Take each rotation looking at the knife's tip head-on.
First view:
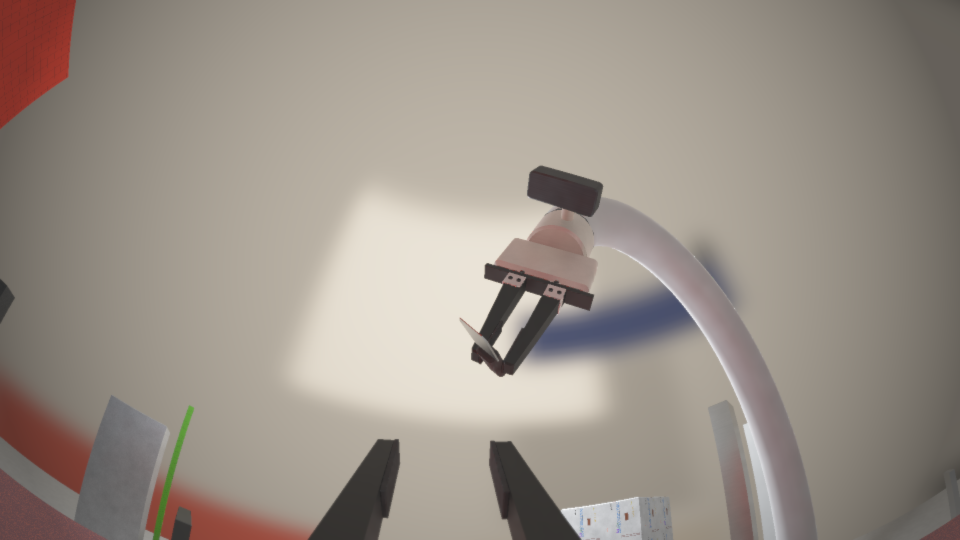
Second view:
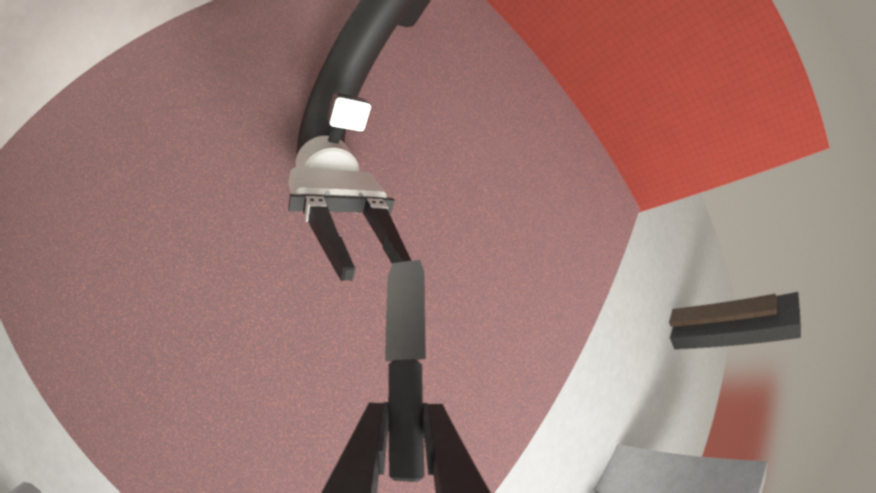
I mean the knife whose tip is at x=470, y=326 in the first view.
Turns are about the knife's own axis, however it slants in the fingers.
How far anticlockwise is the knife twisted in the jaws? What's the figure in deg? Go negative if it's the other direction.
-19
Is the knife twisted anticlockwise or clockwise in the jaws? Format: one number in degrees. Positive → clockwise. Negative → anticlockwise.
19
